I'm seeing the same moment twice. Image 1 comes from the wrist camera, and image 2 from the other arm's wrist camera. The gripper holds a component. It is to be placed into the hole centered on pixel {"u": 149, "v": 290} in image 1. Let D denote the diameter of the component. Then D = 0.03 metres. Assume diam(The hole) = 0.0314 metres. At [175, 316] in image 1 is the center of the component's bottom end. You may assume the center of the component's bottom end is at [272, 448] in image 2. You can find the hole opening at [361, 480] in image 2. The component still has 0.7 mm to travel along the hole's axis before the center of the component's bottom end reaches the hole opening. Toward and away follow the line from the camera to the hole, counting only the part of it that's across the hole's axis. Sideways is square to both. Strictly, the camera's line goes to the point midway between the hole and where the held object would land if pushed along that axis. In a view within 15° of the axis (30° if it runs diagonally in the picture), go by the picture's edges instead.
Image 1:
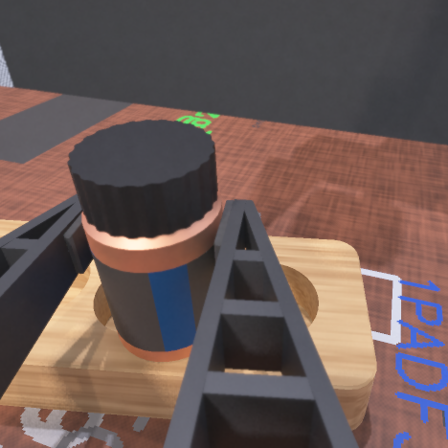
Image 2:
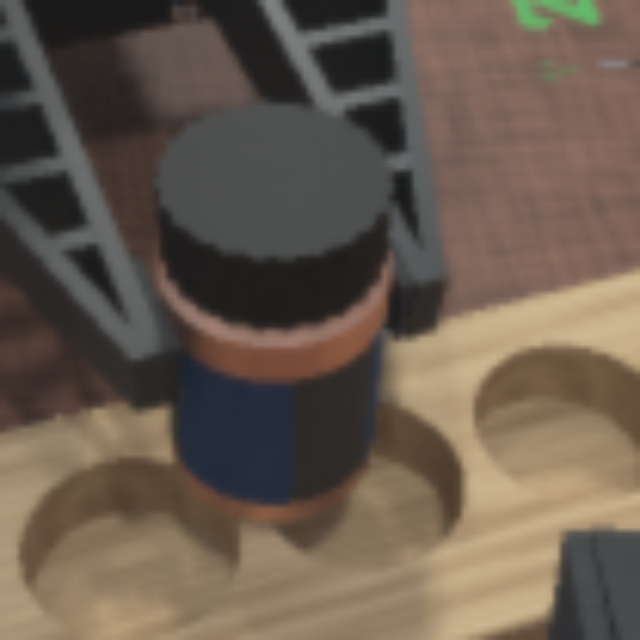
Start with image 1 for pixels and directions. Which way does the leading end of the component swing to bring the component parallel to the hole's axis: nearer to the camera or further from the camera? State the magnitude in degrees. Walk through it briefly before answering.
If it were straight, the component would be seen about 42° from end-on
It's seen about 39° from end-on
Its tail end leans 42 - 39 = 3° nearer to the camera, so its leading end points further from the camera
=> Nearer, 3°

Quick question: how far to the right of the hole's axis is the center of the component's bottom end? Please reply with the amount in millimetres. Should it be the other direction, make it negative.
5.7

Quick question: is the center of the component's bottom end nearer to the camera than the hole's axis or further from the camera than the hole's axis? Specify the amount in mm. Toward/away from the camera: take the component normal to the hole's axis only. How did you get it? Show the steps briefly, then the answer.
Image 1: leading end at [175, 316], hole at [149, 290]
Image 2: leading end at [272, 448], hole at [361, 480]
Let g be the gap along the axis, d the offset away from image 1's camera, and s the offset to the right in image 1
s ≈ 5.7 mm
In image 1 it looks -8.8 mm out along the axis: 0.72 g + 0.7 d - 0.02 s = -8.8
In image 2 it looks 2.9 mm out along the axis: 0.57 g - 0.48 d - 0.66 s = 2.9
Solving: g = 0.7 mm, d = -13.1 mm
=> Nearer, 13.1 mm

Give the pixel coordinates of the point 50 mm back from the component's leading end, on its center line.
[146, 161]

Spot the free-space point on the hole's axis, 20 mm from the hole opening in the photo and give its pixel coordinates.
[138, 239]

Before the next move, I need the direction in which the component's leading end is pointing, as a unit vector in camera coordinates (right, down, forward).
[-0.03, 0.83, 0.56]

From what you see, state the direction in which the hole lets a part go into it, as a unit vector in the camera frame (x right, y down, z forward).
[-0.02, 0.85, 0.53]

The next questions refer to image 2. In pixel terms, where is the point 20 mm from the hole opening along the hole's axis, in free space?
[373, 398]

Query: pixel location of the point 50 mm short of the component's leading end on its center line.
[274, 196]

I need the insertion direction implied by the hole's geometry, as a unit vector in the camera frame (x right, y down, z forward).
[-0.05, 0.57, 0.82]

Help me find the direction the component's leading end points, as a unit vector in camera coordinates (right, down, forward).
[-0.03, 0.60, 0.80]

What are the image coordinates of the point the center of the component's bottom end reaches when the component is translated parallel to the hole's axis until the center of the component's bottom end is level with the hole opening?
[272, 451]

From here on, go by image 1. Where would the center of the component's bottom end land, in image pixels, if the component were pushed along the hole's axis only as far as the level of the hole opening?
[175, 318]

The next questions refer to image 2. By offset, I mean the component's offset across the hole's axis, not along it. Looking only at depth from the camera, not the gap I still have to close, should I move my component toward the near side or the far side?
Toward the near side.

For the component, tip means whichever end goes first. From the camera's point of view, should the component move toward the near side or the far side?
Toward the near side.

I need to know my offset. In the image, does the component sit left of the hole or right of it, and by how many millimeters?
Left of it, 13.8 mm
